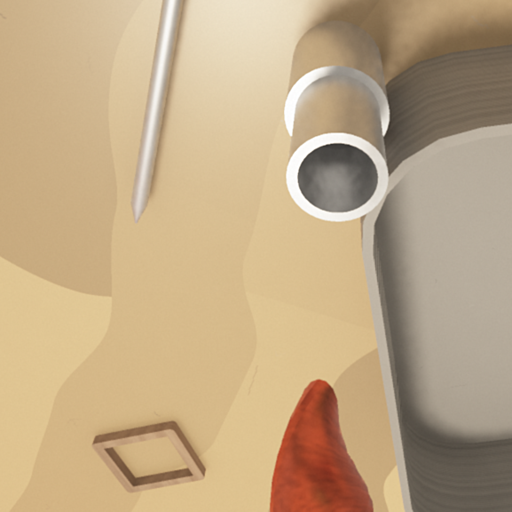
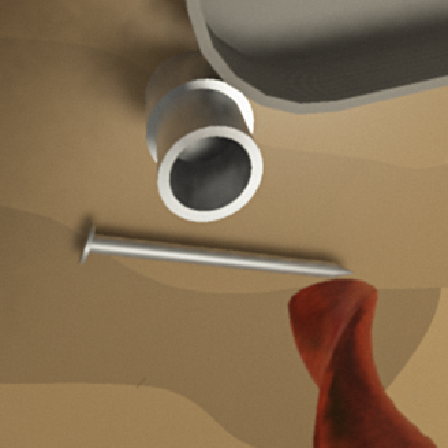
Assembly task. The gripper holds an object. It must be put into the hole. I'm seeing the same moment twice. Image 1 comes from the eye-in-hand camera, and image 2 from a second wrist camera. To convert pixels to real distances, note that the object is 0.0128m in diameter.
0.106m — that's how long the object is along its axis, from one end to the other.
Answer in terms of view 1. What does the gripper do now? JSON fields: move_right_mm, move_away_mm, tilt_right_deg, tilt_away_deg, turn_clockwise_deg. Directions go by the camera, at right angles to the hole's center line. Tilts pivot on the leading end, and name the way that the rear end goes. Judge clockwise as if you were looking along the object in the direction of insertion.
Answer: {"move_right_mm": 2.7, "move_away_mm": -12.9, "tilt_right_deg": -2, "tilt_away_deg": 6, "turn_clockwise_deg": 0}
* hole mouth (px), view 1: (337, 179)
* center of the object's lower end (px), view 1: (318, 412)
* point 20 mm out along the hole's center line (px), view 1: (338, 241)
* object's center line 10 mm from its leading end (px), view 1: (320, 467)
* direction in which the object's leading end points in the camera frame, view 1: [-0.10, -0.50, 0.86]
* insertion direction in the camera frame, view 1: [-0.06, -0.59, 0.80]
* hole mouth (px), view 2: (211, 173)
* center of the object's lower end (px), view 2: (332, 298)
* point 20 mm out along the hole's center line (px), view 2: (222, 219)
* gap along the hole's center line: 45 mm
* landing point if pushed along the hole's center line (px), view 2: (278, 179)
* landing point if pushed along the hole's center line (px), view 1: (323, 235)
